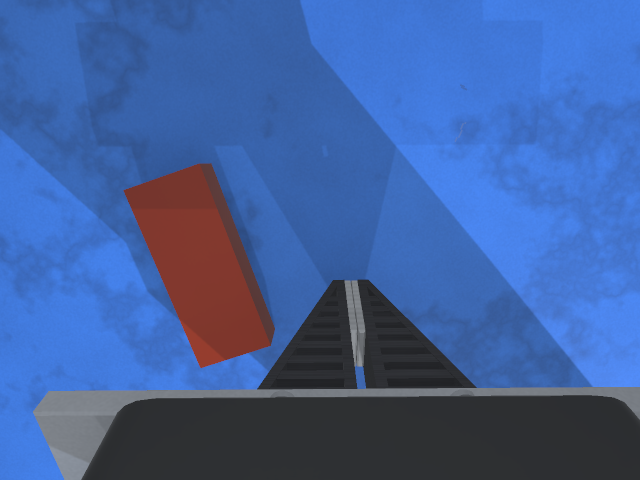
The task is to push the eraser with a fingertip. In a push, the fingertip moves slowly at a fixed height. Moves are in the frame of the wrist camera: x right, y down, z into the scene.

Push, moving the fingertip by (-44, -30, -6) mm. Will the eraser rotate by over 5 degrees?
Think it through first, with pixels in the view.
The push goes from (350, 296) to (207, 202).
In the view, it goes mostly left.
The center of mass is at (205, 265).
The push's line passes above the center of mass.
Pushing left, above the center of mass, turns it counterclockwise.
Answer: Yes

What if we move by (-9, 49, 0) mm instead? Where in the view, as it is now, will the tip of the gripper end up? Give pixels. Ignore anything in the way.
(321, 449)
